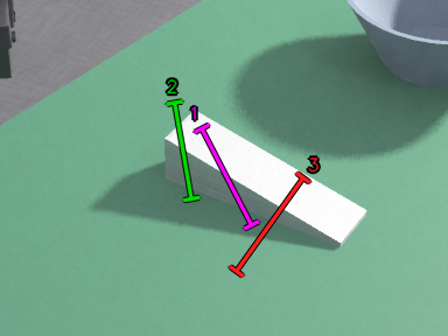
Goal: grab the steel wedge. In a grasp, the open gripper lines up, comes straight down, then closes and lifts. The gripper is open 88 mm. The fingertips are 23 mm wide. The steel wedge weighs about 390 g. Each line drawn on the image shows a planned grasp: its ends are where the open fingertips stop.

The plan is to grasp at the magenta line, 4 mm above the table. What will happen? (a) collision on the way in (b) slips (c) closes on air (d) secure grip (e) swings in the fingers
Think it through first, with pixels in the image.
Open fingertips: (201, 128) and (251, 225)
Way in: clear.
The fingers overlap it by 23 mm from their tips.
Width at the pads: 59 mm
Once gripped, the pads press on it head-on.
Weight: about 390 g
Center of mass: (241, 173), 11 mm horizontally from the middle of where it's gripped
The pads can hold that.
Answer: d
